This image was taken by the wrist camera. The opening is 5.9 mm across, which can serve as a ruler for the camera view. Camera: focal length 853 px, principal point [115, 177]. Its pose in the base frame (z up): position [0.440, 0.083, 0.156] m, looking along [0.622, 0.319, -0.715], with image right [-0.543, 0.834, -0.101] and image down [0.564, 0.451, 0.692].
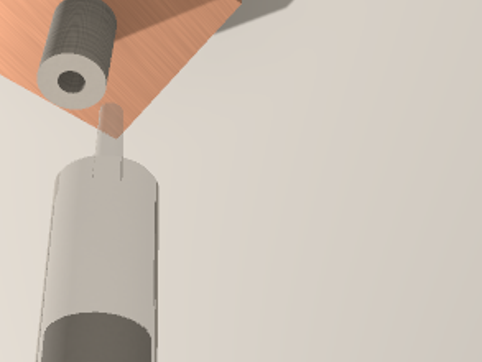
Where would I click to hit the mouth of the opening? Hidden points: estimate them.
[71, 82]

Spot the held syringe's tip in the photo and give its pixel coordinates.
[111, 110]

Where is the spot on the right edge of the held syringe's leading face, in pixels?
[122, 112]

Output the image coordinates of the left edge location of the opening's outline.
[57, 79]

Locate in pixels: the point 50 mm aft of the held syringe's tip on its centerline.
[98, 332]

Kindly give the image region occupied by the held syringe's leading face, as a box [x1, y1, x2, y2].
[100, 102, 122, 118]

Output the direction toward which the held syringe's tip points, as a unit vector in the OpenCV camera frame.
[0.04, -0.77, 0.64]

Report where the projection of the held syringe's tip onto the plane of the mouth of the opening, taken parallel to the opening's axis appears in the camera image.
[116, 76]

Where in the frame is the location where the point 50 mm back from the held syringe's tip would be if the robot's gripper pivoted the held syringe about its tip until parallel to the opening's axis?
[77, 313]

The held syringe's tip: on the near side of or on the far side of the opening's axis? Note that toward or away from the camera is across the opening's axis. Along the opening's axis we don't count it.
Near side

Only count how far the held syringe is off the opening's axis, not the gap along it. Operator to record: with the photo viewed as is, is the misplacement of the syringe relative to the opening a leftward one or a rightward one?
Rightward

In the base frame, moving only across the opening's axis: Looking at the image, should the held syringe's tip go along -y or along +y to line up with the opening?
-y

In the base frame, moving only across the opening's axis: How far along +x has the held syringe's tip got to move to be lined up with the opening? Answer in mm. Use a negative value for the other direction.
7

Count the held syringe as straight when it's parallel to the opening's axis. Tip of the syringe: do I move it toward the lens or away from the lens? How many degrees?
Away from the lens, 5°

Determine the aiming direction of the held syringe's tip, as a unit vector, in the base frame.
[-0.06, -0.11, -0.99]

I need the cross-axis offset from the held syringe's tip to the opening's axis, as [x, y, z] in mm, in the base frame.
[7.0, -6.8, 0.0]

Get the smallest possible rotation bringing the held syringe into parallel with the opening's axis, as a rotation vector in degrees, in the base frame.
[6, -3, 0]

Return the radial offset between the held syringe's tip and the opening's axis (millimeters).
10 mm
